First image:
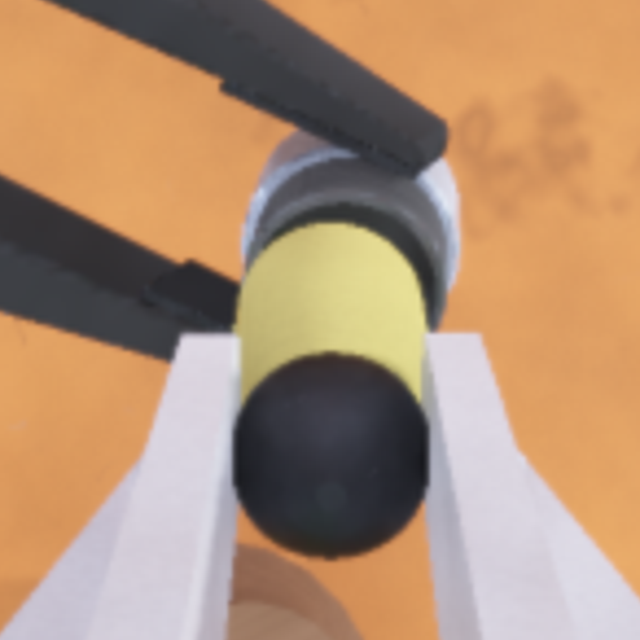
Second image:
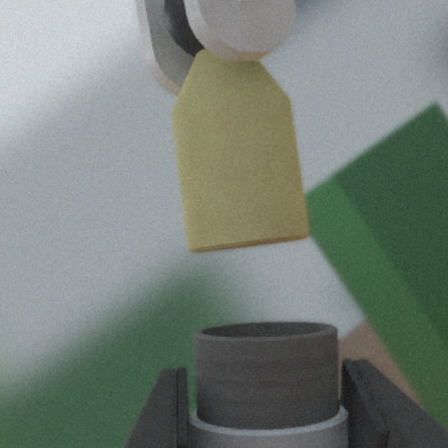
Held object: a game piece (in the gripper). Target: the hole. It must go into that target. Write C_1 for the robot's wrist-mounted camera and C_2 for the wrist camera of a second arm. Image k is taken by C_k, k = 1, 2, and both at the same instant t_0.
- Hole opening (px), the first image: (344, 290)
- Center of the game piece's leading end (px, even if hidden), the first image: (330, 310)
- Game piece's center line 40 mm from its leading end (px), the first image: (331, 452)
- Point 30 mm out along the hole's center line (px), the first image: (328, 395)
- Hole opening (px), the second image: (265, 328)
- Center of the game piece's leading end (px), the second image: (249, 245)
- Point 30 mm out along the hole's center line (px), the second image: (257, 149)
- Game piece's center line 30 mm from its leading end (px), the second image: (225, 68)
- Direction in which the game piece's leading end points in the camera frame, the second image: [0.12, 0.99, 0.02]
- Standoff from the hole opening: 14 mm
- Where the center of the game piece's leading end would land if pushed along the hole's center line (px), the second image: (252, 330)
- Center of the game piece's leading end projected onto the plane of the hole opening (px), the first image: (337, 267)
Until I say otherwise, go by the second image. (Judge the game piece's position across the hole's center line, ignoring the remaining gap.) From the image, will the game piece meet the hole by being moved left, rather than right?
No
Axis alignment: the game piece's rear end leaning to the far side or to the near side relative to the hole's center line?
Far side
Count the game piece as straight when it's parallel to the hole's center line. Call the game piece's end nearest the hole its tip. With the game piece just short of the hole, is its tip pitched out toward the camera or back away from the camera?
Out toward the camera
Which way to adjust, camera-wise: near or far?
Far.
